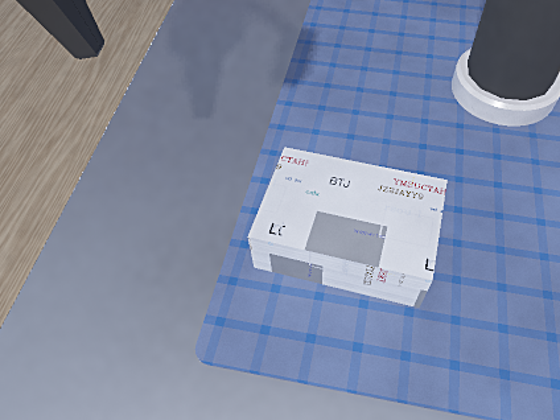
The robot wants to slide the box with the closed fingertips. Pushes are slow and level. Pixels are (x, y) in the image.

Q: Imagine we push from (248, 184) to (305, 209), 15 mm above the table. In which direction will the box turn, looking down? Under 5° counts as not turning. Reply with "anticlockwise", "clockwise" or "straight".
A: straight
